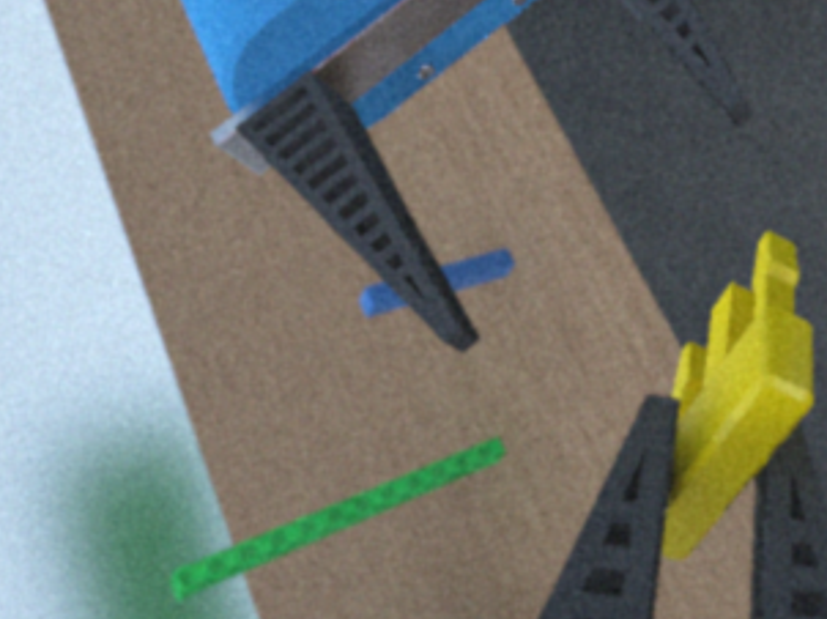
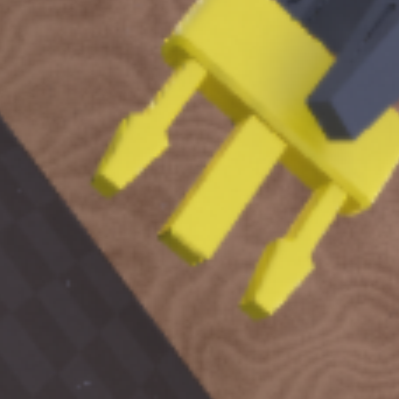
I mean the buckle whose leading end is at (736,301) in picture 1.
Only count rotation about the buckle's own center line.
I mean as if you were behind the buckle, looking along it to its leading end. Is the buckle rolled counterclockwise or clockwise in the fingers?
clockwise
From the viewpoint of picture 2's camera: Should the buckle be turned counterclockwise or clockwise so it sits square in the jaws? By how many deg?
clockwise, 22.9°
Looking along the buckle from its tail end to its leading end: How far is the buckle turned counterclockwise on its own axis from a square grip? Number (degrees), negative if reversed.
-22.9
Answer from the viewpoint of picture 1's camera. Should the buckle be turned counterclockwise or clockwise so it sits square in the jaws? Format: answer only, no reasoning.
counterclockwise
